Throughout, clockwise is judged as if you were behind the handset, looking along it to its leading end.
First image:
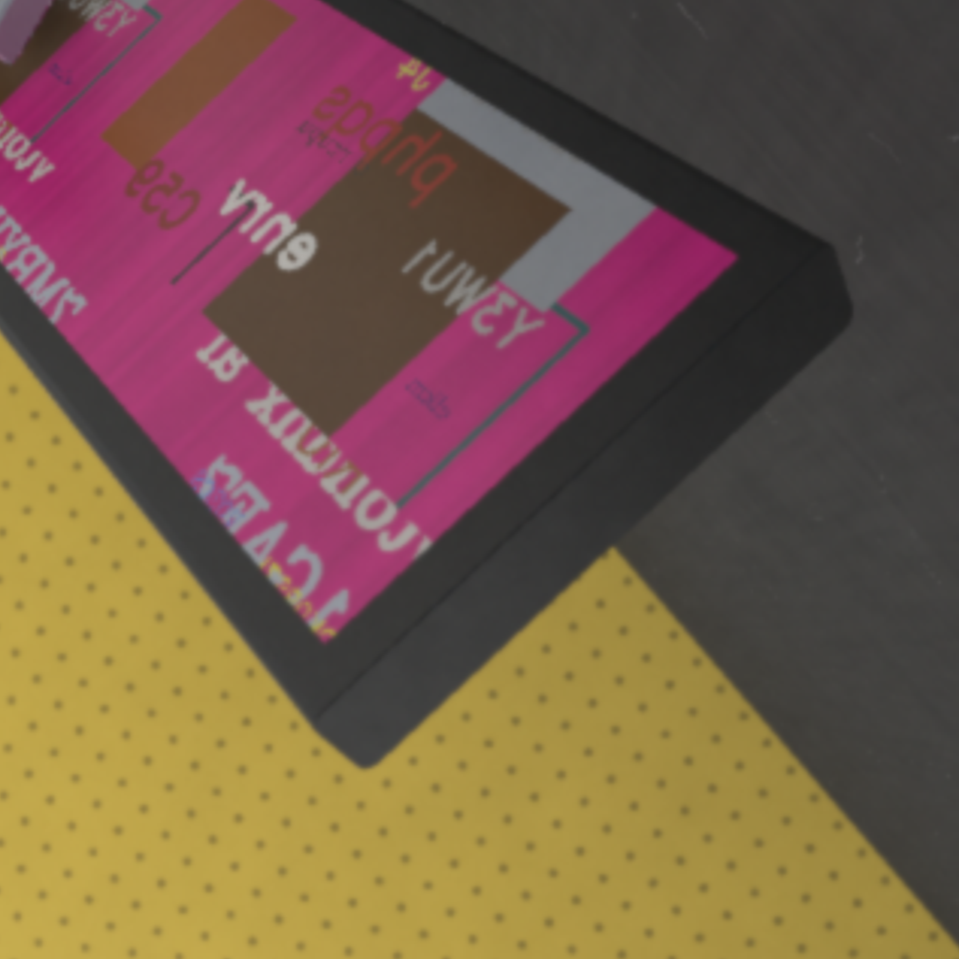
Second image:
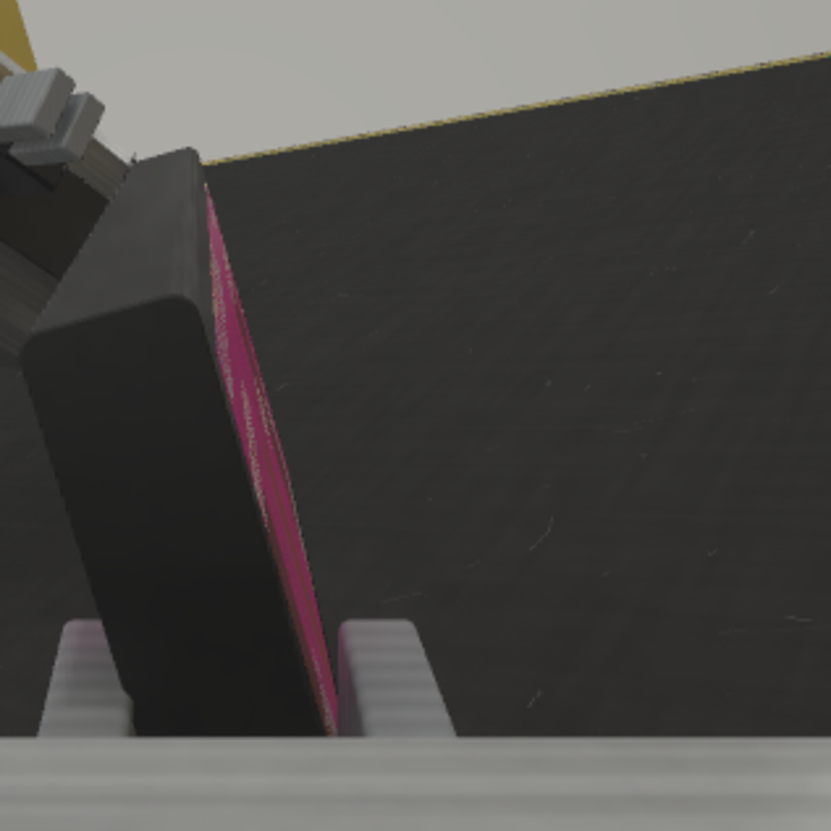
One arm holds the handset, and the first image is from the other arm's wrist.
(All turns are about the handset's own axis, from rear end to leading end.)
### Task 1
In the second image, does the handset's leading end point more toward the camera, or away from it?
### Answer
Away
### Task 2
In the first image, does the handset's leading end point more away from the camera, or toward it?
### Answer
Toward
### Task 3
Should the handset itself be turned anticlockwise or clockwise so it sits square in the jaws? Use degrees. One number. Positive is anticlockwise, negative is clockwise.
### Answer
-16
